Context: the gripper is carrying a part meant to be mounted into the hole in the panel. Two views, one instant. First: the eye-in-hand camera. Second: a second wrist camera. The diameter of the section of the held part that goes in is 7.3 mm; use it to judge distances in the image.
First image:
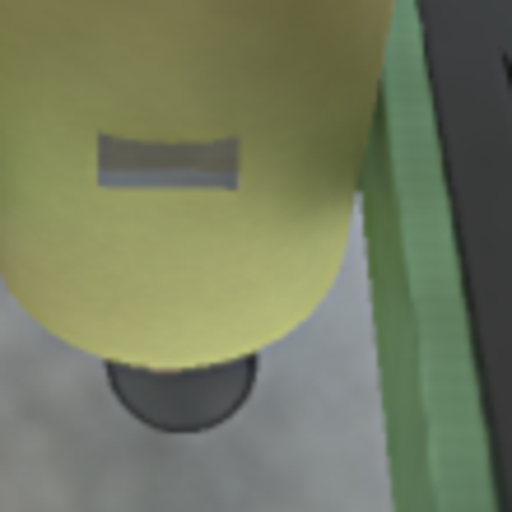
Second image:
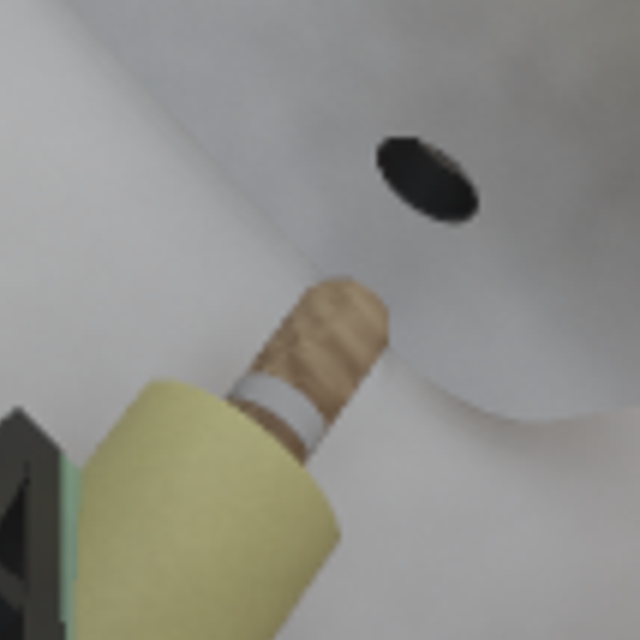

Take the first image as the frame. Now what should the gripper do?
Swing the part's tail end 3° away from the camera, pivoting on its tip. Shift the part 1.0 mm right and 1.5 mm away from the camera. Then guide it straight in.
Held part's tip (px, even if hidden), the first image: [167, 311]
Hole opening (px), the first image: [181, 355]
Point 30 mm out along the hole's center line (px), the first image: [197, 177]
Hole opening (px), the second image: [426, 180]
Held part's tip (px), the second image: [356, 303]
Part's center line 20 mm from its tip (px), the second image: [211, 506]
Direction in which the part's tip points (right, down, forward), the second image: [0.56, -0.68, 0.46]
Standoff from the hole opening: 12.8 mm
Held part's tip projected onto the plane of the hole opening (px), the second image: [446, 187]
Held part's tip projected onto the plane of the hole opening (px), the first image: [162, 379]
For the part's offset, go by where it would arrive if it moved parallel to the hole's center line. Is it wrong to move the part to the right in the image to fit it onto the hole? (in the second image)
Yes
